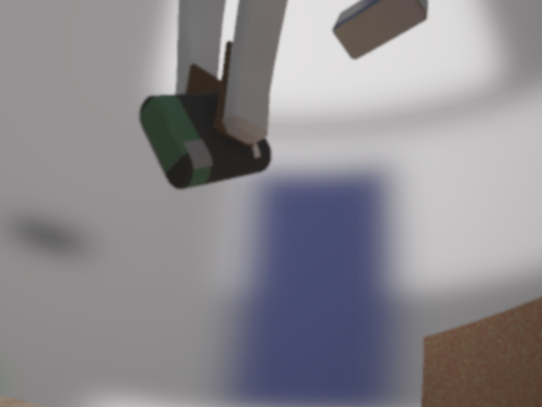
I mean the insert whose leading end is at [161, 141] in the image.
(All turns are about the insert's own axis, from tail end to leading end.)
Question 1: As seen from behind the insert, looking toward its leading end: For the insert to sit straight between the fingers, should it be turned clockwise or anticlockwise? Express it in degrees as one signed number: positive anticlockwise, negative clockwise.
17

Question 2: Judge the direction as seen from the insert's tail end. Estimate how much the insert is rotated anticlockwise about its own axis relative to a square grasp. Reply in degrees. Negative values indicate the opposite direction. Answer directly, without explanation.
-17

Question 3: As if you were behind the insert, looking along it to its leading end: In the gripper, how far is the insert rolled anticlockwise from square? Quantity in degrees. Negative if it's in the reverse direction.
-17
